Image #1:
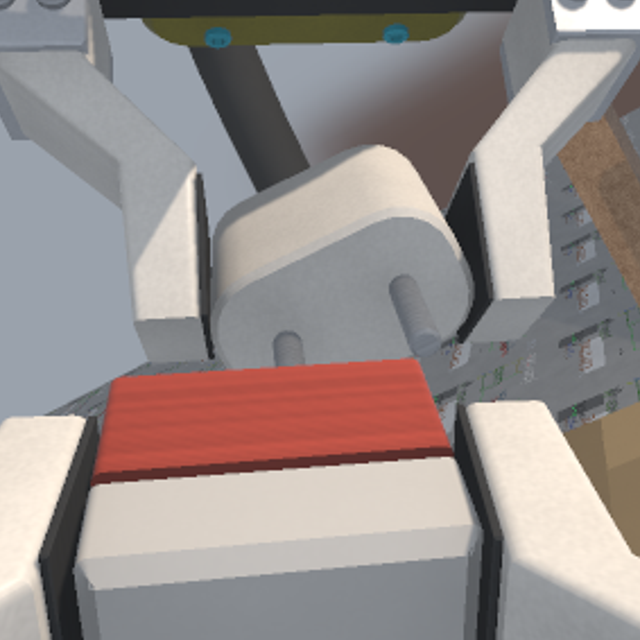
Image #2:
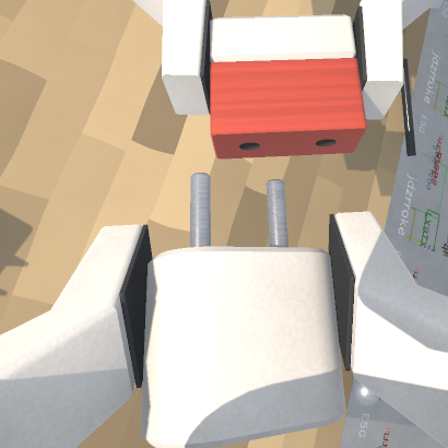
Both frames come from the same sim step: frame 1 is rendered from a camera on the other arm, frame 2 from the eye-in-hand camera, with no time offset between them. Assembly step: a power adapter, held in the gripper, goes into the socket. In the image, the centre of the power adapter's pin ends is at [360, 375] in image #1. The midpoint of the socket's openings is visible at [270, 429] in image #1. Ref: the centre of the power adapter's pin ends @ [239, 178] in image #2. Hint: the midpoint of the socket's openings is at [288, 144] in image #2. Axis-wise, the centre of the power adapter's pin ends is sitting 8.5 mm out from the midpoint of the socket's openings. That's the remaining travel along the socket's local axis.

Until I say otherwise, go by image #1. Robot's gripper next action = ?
Turn the power adapter 25° counterclockwise, as seen from its tail end. Move the power adapter 12 mm left. Then push it straight in.
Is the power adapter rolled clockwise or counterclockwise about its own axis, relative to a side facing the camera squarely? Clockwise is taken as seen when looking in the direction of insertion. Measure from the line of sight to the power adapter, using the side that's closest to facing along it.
clockwise
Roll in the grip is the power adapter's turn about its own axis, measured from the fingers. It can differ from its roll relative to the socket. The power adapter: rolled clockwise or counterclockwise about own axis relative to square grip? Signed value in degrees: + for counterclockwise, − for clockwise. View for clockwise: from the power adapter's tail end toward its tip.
-25
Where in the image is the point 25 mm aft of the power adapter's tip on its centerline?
[339, 294]
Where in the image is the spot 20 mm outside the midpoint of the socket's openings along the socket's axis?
[263, 350]
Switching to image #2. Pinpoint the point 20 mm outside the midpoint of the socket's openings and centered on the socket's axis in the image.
[294, 224]
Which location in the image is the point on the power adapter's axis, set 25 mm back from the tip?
[242, 289]
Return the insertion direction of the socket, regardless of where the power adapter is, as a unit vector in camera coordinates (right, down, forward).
[-0.07, -0.92, 0.38]
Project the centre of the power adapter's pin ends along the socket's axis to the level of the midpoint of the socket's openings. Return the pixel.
[238, 144]
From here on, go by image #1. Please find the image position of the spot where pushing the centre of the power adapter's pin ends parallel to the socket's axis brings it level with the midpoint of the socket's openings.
[369, 410]
